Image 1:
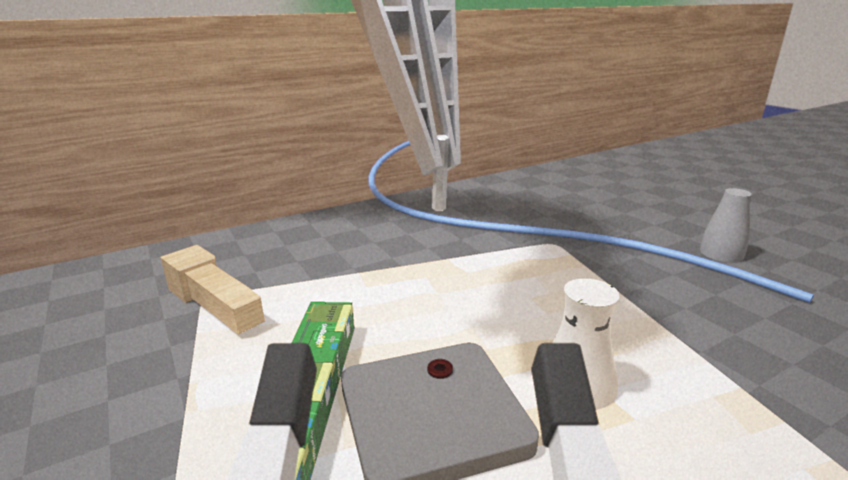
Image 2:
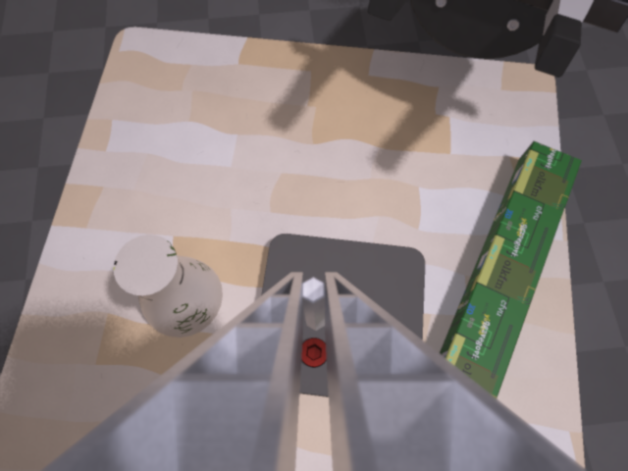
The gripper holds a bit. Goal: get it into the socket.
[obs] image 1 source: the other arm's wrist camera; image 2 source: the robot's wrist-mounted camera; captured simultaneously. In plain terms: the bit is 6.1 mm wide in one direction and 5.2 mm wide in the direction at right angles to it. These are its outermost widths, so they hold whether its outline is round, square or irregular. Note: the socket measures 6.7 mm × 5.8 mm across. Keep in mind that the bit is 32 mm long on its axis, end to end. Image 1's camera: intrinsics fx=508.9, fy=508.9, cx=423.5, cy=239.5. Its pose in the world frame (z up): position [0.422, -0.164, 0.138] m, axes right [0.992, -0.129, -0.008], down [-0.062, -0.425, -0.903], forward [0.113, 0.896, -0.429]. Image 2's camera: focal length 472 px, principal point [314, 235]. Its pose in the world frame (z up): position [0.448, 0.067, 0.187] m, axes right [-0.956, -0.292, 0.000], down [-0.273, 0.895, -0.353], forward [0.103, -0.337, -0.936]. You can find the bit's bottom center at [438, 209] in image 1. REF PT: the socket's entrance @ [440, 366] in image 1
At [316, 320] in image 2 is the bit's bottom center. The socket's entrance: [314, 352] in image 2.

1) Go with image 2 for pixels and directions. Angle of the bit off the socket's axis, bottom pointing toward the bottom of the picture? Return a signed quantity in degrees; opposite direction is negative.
+1.5
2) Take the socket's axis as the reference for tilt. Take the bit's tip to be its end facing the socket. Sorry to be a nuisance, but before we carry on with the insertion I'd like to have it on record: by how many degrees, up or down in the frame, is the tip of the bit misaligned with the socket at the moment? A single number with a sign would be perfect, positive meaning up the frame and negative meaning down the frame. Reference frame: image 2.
-1.5°
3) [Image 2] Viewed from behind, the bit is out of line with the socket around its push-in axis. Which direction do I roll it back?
Clockwise
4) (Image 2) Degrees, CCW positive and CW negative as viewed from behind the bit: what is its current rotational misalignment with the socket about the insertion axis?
6.8°
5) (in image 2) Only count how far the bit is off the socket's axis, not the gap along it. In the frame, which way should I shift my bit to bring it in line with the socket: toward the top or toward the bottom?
top
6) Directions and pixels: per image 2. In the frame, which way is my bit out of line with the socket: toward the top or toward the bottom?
bottom
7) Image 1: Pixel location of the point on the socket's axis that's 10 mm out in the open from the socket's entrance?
[440, 350]
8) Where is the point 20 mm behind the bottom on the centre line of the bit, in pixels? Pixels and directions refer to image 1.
[440, 165]
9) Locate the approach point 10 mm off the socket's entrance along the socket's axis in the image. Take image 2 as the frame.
[314, 349]
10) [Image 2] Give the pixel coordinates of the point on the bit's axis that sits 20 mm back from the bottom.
[314, 303]
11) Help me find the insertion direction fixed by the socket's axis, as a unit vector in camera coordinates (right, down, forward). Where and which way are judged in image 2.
[0.00, 0.35, 0.94]
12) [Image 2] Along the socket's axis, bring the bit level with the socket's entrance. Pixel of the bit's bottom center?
[315, 355]
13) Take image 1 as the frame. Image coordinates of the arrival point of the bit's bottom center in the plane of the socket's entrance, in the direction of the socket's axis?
[438, 364]
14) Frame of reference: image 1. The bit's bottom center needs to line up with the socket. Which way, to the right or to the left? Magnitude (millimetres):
Right, 1.1 mm
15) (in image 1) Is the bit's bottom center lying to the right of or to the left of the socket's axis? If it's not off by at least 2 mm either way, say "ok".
ok
